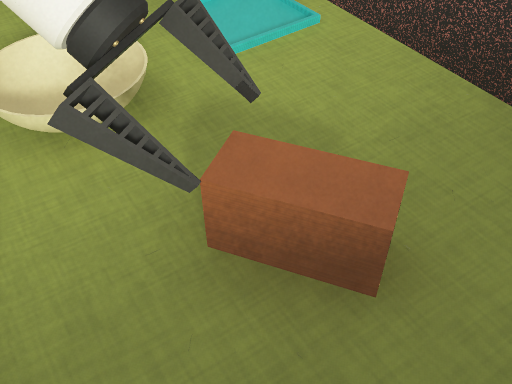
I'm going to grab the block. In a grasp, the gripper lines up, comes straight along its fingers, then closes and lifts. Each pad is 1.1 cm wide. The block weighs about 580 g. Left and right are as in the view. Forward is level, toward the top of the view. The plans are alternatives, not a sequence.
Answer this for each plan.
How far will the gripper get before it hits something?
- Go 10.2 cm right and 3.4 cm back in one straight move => All the way
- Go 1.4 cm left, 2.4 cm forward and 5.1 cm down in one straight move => All the way
